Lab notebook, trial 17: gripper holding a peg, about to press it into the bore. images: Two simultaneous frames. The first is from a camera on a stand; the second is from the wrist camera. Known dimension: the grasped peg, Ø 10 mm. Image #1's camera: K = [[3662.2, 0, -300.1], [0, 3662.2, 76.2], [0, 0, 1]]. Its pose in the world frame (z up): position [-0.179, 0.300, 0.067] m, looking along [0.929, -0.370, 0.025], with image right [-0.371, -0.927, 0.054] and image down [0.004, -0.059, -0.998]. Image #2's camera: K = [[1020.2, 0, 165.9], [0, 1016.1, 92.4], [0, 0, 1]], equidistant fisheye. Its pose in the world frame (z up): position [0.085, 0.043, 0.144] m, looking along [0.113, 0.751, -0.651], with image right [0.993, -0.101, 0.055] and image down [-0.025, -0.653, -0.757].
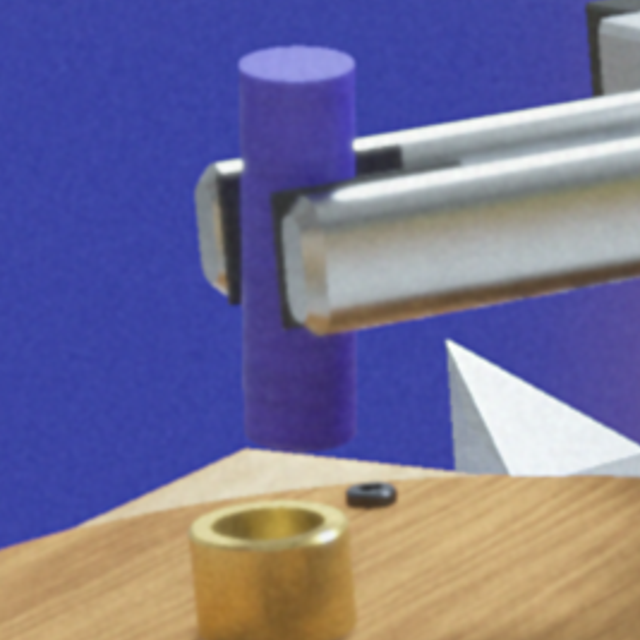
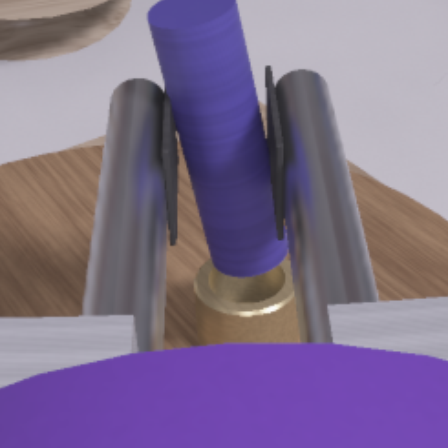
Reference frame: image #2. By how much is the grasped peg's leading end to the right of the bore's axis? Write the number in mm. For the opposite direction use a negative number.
0.5
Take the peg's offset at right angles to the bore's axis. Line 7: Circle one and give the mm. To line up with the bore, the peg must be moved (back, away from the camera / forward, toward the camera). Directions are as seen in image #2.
Back, away from the camera, 4.1 mm
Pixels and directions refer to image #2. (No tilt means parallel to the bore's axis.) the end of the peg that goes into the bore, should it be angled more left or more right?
left
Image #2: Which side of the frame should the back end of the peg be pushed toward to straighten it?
Right
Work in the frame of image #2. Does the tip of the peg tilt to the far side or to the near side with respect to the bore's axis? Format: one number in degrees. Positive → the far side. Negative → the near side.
1
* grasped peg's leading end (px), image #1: (300, 430)
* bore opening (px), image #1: (267, 523)
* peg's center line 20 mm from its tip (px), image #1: (298, 222)
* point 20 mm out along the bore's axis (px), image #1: (247, 308)
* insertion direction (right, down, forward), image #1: [0.12, 0.98, 0.15]
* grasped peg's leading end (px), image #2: (249, 251)
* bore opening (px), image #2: (246, 278)
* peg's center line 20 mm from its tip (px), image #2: (218, 119)
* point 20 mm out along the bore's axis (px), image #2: (242, 153)
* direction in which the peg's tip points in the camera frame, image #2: [0.23, 0.85, 0.48]
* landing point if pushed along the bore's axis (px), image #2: (251, 298)
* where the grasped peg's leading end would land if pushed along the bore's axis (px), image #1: (307, 513)
